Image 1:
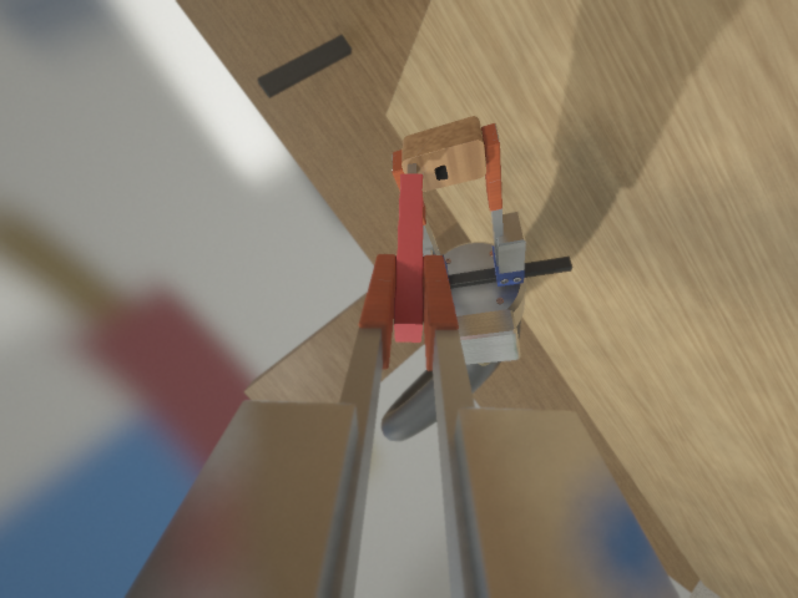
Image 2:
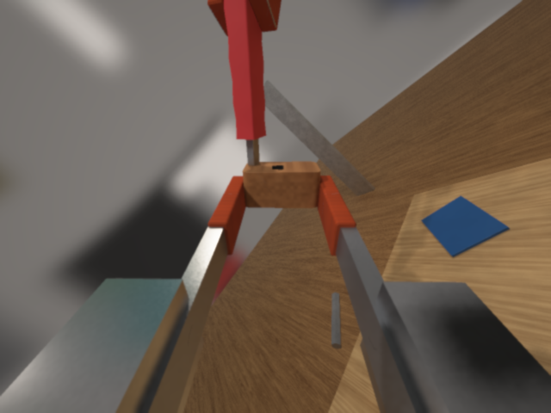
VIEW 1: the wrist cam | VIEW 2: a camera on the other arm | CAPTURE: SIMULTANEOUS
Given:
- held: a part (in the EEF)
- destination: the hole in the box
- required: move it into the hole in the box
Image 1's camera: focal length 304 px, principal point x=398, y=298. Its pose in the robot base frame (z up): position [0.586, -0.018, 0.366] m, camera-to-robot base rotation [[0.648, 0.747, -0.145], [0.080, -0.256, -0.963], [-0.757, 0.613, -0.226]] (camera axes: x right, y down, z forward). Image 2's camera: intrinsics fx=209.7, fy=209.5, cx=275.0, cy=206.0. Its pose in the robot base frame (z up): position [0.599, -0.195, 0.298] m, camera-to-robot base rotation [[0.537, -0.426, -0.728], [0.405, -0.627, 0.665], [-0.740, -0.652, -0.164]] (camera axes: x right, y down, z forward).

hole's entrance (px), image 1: x=441, y=173
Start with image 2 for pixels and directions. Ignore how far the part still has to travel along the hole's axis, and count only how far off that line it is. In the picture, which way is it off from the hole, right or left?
left
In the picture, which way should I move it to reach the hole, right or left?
right
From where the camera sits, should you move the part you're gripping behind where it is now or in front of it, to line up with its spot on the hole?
In front
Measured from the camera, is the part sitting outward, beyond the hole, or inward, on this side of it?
Outward
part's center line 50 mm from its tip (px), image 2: x=244, y=23
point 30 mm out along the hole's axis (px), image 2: x=277, y=87
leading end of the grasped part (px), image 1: x=411, y=169
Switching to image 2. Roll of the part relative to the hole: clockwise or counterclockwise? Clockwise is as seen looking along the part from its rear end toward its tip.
clockwise
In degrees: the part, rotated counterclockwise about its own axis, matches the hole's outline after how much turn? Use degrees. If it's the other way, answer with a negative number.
17.3
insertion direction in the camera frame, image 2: [0.01, 0.90, 0.44]
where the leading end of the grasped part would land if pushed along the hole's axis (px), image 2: x=253, y=164
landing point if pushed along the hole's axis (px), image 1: x=411, y=169
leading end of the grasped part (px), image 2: x=253, y=164
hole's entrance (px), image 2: x=277, y=167
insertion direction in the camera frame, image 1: [0.03, -0.86, 0.51]
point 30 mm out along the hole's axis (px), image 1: x=444, y=227
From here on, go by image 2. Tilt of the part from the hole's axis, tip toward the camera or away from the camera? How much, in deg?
toward, 0.1 degrees
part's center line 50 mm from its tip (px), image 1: x=409, y=268
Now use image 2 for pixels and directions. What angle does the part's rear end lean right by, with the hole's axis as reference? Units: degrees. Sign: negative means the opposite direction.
-0.3
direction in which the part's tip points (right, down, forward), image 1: [0.04, -0.86, 0.51]
